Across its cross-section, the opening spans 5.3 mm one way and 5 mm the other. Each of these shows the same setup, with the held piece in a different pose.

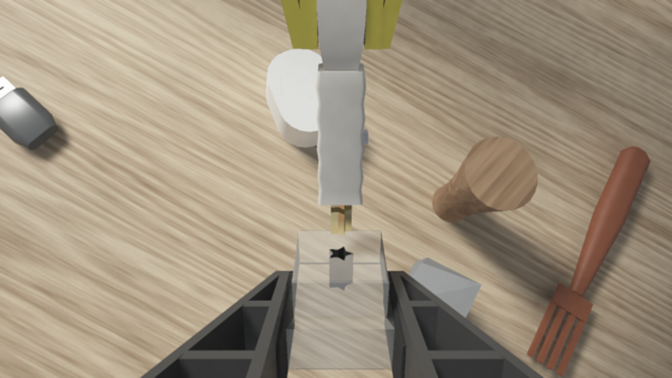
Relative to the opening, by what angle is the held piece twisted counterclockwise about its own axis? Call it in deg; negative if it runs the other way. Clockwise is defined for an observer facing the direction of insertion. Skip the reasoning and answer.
0
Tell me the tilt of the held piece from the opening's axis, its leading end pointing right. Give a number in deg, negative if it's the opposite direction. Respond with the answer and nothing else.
0
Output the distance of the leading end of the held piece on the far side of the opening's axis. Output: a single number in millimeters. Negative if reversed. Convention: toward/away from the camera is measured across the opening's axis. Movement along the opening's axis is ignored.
0
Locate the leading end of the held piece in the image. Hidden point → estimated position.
(340, 230)
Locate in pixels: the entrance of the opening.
(340, 253)

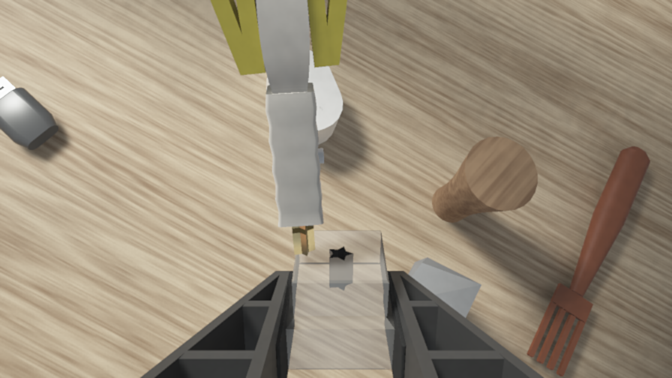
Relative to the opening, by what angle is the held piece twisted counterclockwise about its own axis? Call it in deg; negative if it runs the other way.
4
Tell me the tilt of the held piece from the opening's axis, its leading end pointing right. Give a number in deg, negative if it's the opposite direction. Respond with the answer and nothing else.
2
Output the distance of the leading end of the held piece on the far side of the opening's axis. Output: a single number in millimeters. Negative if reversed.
-3
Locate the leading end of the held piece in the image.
(303, 250)
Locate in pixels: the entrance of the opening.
(340, 253)

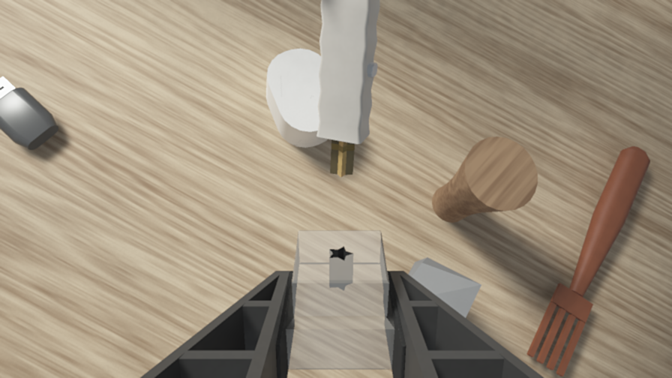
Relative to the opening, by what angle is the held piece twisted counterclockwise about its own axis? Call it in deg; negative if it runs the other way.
-21
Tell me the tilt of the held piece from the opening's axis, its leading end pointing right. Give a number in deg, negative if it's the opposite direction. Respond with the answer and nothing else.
-3
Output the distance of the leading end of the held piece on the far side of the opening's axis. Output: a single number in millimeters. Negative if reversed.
1
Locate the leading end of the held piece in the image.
(341, 172)
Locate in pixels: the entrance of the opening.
(340, 253)

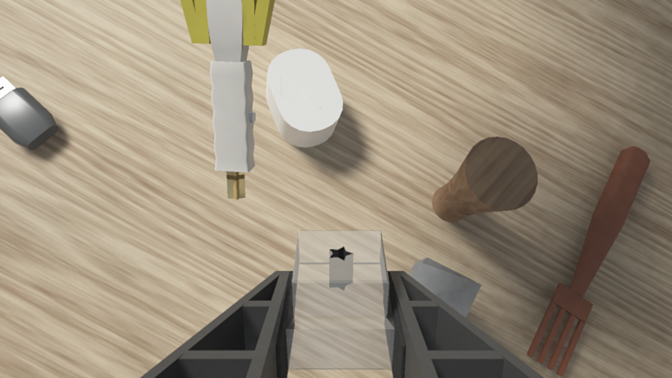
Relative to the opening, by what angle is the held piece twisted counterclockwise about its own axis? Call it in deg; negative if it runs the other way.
-6
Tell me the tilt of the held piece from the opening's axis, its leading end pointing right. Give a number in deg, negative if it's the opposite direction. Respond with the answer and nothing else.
-3
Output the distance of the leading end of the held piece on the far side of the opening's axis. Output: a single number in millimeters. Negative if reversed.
26
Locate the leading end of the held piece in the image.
(236, 197)
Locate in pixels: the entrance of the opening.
(340, 253)

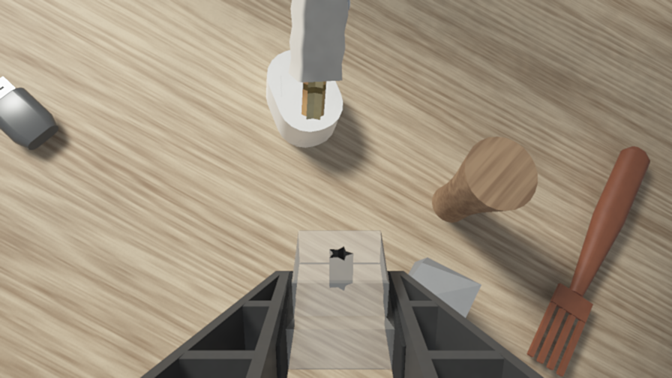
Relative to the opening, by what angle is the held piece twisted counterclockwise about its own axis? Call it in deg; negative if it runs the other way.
23
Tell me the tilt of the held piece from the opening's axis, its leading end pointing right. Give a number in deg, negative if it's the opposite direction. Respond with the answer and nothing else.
-5
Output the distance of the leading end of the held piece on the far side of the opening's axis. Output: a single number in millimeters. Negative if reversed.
5
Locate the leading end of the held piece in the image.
(312, 116)
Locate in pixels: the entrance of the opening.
(340, 253)

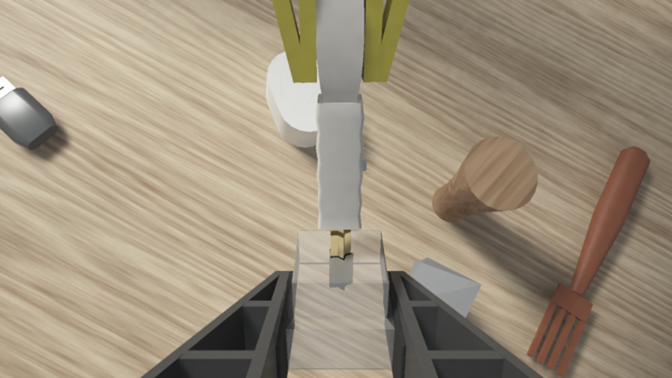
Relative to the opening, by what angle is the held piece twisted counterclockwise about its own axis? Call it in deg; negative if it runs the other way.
0
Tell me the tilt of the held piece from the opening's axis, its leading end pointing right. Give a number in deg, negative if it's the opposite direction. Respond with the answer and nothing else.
0
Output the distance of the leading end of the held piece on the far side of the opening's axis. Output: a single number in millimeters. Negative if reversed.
0
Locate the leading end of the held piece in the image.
(339, 252)
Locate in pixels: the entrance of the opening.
(340, 253)

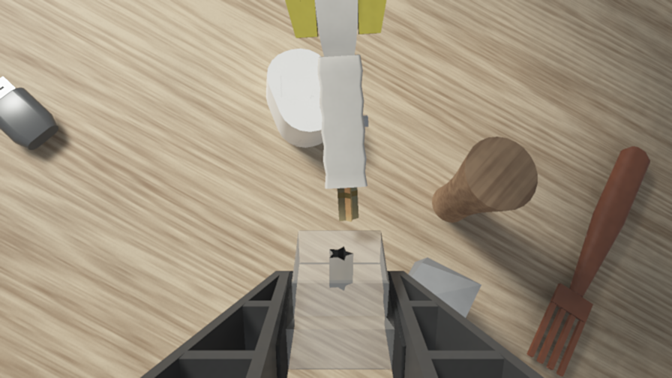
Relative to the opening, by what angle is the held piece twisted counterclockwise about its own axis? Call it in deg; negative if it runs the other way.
0
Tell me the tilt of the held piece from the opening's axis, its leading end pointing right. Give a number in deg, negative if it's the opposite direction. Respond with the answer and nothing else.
3
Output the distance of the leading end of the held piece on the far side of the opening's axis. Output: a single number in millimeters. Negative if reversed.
4
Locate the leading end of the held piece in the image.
(347, 218)
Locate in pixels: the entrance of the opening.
(340, 253)

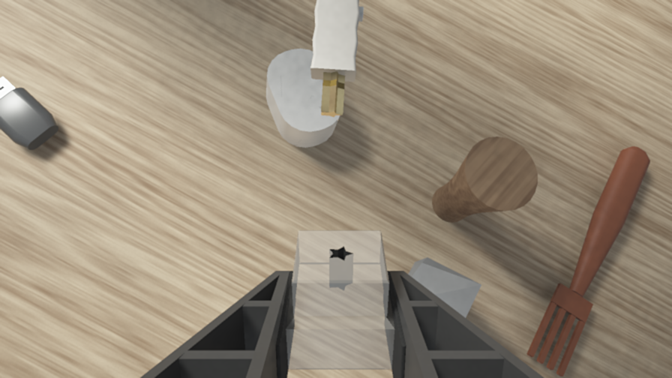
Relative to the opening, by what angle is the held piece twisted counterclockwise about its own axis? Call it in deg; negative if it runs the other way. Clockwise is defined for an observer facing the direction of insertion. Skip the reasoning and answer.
0
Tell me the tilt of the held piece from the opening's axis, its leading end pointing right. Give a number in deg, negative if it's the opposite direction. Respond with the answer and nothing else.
-4
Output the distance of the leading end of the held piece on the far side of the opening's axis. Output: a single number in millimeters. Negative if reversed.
5
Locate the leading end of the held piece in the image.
(330, 114)
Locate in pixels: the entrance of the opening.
(340, 253)
